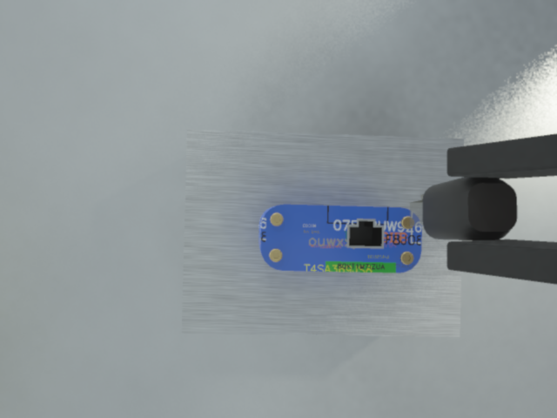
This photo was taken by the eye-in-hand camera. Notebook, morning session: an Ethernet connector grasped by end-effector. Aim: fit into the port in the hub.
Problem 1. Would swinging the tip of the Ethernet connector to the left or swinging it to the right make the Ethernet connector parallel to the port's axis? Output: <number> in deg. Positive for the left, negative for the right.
0

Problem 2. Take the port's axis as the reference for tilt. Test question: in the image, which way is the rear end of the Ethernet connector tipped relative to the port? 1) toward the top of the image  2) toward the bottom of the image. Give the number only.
1

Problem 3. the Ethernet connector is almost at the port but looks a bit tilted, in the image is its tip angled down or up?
its tip is angled down.

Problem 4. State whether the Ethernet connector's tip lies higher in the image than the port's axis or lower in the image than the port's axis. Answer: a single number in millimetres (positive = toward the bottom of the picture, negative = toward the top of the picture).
-8

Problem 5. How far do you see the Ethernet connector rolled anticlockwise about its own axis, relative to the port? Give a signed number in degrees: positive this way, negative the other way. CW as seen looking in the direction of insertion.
1
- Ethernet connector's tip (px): [429, 214]
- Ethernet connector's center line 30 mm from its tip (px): [475, 209]
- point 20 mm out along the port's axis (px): [379, 239]
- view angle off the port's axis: 13°

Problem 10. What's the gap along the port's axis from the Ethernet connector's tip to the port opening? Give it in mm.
Hard to tell from nearly end-on: about 30 to 50 mm. A side view would help.
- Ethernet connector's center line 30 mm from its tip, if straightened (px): [474, 214]
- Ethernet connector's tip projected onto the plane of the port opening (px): [392, 214]
